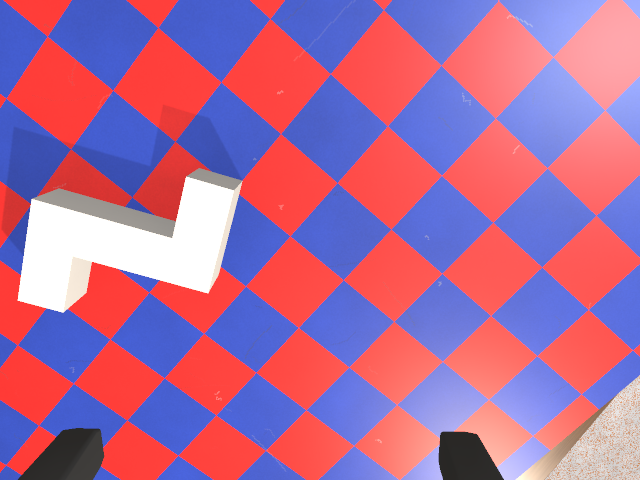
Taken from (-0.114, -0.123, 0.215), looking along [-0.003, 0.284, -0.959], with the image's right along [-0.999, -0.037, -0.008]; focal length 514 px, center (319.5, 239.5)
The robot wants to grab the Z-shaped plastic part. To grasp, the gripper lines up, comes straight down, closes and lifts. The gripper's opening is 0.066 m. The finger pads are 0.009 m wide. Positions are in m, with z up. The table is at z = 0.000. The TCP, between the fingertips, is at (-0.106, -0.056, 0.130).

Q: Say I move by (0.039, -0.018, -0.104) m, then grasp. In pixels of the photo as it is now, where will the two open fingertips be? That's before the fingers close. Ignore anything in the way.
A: (108, 216) and (281, 218)

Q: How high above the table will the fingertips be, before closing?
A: 0.026 m

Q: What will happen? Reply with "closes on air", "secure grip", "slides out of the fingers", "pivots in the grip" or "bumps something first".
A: closes on air

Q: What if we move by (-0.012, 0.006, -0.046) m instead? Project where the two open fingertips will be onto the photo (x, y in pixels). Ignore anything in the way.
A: (211, 355) and (442, 357)
